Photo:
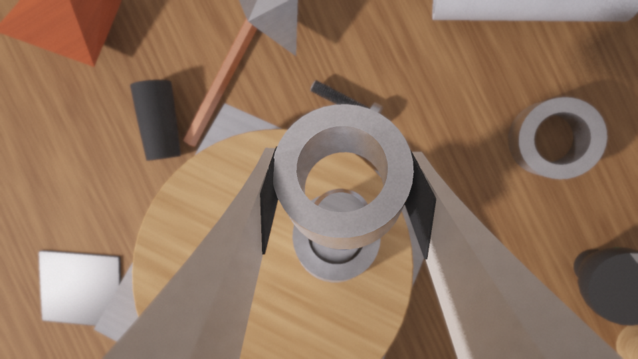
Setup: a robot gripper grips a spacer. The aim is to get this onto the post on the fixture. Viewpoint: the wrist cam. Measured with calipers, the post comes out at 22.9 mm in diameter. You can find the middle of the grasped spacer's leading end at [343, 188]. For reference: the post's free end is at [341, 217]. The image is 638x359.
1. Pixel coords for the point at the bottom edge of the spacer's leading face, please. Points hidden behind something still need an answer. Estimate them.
[344, 249]
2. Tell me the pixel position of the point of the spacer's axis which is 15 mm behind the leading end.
[342, 174]
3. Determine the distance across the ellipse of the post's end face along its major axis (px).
52
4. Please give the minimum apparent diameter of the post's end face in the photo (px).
51
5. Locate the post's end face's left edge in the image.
[315, 217]
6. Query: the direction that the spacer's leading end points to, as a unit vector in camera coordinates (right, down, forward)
[0.08, 0.31, 0.95]
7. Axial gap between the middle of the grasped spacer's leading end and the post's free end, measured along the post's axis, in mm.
Unclear when looking along the axis: roughly 3 to 20 mm. A side view would help.
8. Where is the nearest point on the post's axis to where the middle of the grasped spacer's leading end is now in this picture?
[343, 210]
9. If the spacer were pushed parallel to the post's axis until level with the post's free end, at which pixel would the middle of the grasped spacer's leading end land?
[341, 198]
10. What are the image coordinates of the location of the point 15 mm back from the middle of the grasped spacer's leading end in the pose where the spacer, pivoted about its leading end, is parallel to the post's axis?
[346, 176]
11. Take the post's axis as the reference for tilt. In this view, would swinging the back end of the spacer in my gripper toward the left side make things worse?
Yes
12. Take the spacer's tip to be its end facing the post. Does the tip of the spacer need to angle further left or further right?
Further left
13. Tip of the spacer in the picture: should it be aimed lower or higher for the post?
higher
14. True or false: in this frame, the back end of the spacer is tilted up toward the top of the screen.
True
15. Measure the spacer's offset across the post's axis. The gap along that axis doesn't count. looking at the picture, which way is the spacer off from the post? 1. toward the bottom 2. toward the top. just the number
2
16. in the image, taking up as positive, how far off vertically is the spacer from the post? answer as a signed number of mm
+7.2 mm
